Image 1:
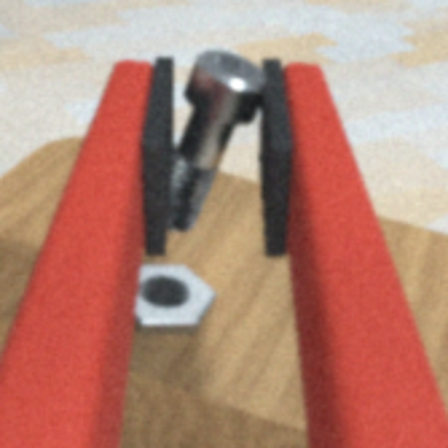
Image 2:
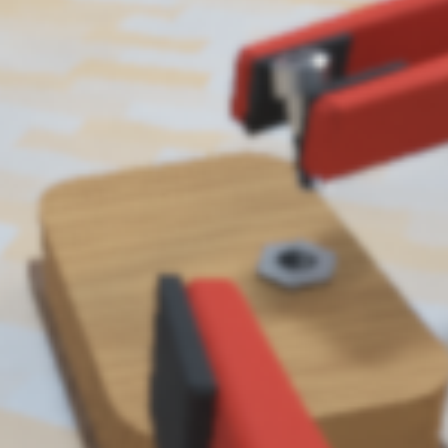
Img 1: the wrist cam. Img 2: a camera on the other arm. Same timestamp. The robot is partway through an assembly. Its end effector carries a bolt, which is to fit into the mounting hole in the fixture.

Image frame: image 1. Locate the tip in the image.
(172, 219)

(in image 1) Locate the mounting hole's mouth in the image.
(164, 291)

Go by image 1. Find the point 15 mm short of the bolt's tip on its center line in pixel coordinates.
(212, 121)

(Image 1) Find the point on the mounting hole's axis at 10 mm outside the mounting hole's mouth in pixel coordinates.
(171, 232)

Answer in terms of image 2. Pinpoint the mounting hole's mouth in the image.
(296, 260)

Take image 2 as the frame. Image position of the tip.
(313, 186)

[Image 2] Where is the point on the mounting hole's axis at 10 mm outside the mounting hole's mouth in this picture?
(299, 211)

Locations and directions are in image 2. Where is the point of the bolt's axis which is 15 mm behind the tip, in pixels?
(304, 102)

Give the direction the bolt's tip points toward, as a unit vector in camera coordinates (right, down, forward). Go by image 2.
[0.19, 0.91, 0.36]

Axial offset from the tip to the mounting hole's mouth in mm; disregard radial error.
14.0 mm

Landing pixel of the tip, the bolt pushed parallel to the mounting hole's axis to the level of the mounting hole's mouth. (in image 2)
(309, 254)

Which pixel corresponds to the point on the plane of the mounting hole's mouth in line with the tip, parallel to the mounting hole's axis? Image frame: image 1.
(163, 305)

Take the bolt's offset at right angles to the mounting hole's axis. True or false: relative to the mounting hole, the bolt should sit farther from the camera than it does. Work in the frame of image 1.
True

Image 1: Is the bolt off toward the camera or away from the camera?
toward the camera

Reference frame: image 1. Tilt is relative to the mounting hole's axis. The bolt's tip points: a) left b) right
a

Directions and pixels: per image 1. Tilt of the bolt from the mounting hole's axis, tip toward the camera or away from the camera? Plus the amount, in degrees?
0.1° toward

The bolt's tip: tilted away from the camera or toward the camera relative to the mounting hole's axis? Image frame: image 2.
toward

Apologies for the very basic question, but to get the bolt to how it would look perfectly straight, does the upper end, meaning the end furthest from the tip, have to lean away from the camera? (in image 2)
No
